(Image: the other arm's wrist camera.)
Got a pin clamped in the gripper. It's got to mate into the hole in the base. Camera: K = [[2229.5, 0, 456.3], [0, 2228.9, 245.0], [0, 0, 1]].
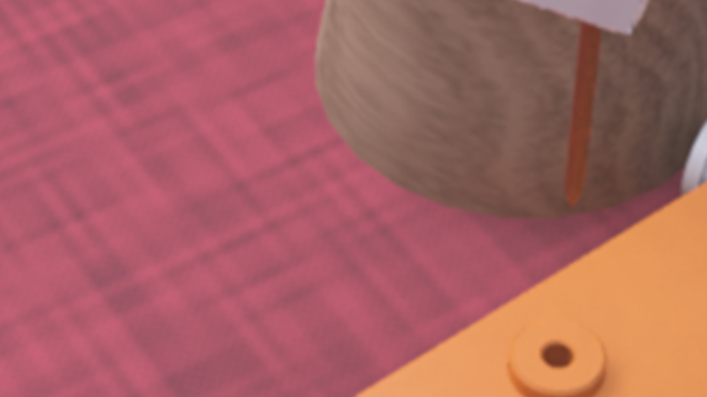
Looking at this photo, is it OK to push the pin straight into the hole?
Yes. It's lined up and straight, so guide it straight in.
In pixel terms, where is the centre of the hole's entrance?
[558, 354]
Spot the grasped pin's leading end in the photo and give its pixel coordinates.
[571, 206]
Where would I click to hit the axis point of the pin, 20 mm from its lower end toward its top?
[587, 61]
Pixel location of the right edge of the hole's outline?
[574, 356]
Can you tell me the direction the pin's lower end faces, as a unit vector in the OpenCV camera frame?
[-0.03, 0.66, 0.75]
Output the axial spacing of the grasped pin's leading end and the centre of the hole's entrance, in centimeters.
2.3 cm
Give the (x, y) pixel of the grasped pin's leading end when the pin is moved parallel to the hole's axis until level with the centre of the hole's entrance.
[556, 352]
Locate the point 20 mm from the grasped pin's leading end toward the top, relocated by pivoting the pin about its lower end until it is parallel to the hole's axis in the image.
[587, 61]
